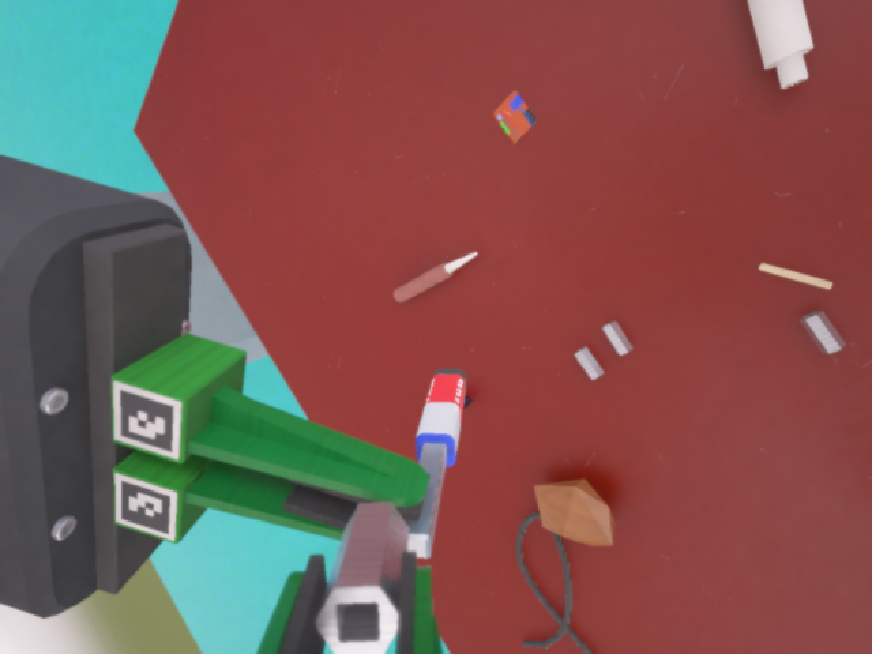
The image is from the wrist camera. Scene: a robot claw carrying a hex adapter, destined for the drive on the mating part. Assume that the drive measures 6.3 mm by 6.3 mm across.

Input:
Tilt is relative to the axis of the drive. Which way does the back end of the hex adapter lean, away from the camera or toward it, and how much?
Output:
Toward the camera, 15 degrees.

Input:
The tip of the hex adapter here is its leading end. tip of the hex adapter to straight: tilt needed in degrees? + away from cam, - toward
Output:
-15°

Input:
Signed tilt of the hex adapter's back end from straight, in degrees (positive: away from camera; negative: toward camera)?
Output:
-15°

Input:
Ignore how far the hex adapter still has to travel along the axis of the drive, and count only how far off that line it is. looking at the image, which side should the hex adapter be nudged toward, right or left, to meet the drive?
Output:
right

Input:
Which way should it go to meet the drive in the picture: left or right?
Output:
Right

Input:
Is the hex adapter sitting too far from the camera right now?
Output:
No

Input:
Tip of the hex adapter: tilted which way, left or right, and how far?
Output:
4° to the left

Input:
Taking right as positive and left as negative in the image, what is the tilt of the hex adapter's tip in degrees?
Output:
-4°

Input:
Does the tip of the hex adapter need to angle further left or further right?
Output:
Further right
